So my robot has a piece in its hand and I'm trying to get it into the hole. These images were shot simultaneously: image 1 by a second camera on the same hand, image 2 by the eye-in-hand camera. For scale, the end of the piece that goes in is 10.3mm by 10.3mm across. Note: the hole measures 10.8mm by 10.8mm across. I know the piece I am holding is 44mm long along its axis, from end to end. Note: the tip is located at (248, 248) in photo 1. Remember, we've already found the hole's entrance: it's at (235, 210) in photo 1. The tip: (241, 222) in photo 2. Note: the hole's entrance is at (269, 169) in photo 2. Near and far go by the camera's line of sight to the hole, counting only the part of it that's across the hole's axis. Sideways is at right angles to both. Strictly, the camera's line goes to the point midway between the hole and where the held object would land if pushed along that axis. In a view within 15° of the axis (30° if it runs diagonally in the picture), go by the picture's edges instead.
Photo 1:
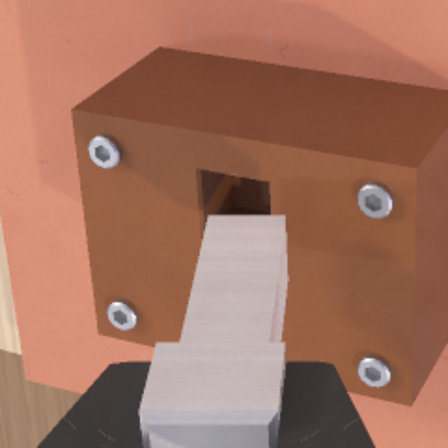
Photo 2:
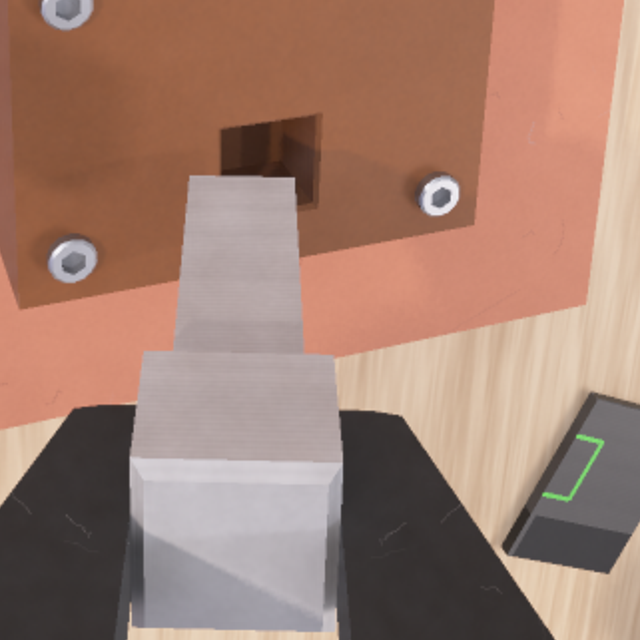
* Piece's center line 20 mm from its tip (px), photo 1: (234, 335)
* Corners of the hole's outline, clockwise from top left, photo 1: (199, 171), (268, 183), (270, 250), (203, 236)
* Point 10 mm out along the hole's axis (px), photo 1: (202, 244)
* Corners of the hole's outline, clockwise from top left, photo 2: (222, 131), (318, 116), (314, 205), (220, 221)
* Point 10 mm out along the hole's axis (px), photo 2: (304, 218)
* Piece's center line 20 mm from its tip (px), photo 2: (238, 345)
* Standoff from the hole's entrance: 8.8 mm
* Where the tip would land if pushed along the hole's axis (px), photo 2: (212, 178)
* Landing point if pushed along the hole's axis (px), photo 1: (275, 218)
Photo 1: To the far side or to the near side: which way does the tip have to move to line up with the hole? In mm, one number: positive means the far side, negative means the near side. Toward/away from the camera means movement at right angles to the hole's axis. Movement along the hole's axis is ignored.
+4.0
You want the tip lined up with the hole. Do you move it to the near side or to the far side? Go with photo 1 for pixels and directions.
Far side
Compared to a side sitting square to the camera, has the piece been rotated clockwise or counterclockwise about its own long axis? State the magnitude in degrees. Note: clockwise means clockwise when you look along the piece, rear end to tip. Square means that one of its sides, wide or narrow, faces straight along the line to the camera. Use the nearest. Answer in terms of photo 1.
11° counterclockwise
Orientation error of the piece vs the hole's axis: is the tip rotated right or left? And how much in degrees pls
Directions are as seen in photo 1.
17° left
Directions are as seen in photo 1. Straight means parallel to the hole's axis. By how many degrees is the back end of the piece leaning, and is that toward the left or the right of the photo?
17°, toward the right.
